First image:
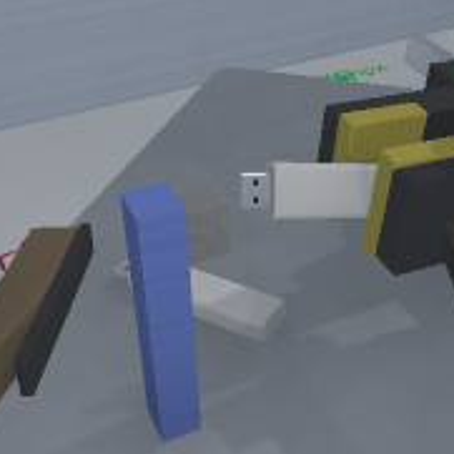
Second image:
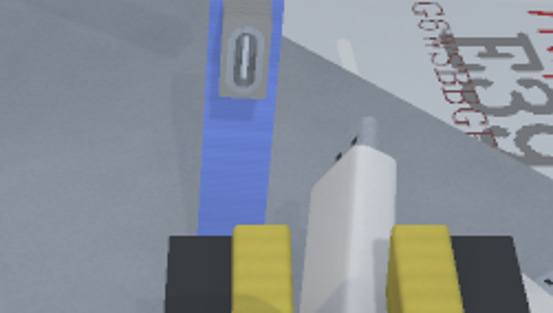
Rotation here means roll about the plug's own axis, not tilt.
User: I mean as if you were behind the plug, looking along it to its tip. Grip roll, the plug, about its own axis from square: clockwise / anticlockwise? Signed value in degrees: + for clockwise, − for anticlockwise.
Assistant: +29
